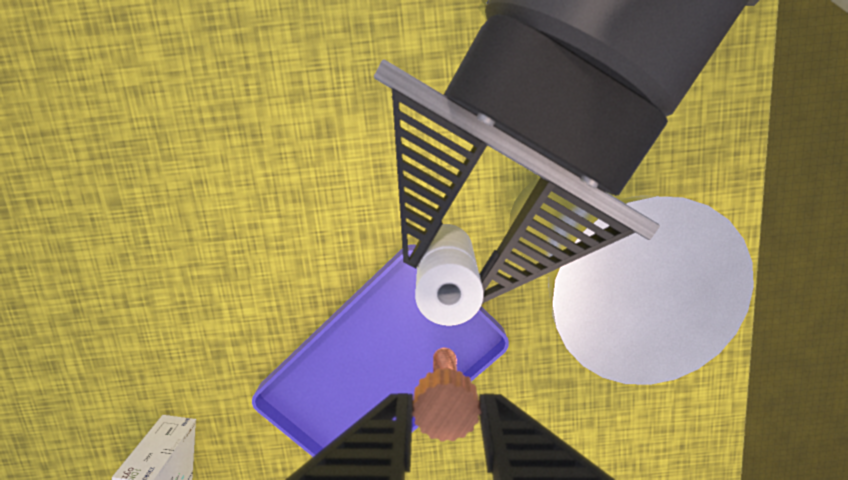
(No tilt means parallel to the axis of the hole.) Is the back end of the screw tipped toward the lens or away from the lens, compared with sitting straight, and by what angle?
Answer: Toward the lens, 3°

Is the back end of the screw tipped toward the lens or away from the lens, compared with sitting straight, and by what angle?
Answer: Toward the lens, 3°

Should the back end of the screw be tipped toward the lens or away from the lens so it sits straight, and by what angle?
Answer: Away from the lens, 3°

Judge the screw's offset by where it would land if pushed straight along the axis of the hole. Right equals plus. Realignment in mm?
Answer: 2.4 mm

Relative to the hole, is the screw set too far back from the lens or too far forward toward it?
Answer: Too far back from the lens, 6.6 mm.

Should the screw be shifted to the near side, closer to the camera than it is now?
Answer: Yes

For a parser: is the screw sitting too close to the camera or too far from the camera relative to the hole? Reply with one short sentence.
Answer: It is too far from the camera.
